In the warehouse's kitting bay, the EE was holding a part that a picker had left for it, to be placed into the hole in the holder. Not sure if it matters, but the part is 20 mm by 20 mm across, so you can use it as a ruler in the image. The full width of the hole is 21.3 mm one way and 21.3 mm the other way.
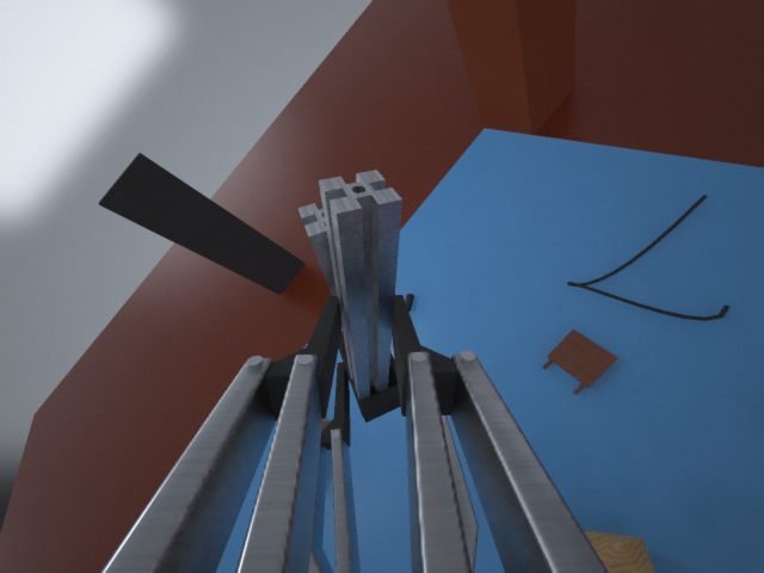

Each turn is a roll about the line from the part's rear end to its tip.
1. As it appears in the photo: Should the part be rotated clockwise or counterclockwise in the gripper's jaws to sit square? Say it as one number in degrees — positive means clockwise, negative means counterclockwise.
21
